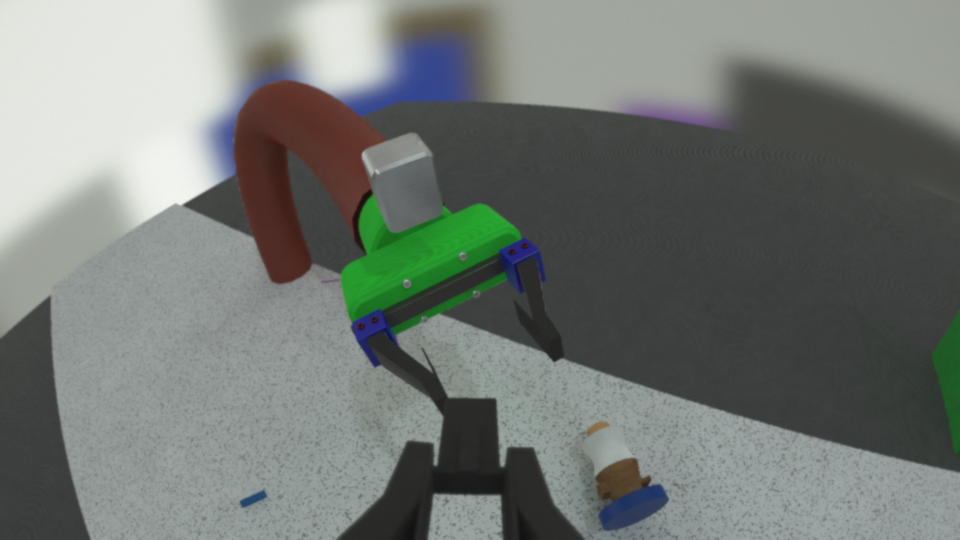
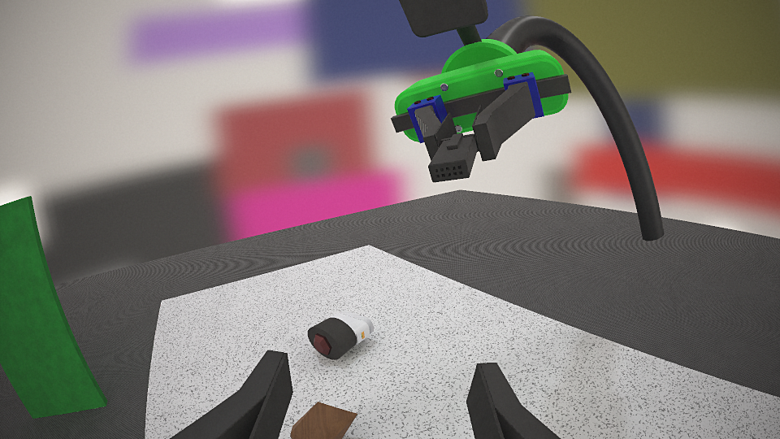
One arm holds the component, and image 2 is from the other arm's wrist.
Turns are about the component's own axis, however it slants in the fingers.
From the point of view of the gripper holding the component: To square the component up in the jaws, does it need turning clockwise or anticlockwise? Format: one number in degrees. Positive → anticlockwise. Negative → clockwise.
-3.1
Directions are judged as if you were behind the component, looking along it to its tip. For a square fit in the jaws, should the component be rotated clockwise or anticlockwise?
clockwise
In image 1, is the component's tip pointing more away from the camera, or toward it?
away
